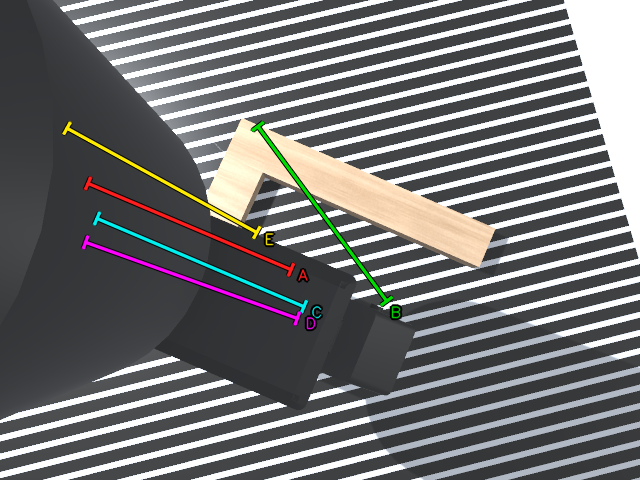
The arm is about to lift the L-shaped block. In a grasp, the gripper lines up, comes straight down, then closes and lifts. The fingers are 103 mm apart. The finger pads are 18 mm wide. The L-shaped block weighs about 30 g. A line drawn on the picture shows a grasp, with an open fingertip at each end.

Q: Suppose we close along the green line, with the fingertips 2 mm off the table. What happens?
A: A finger hits the L-shaped block on the way in.
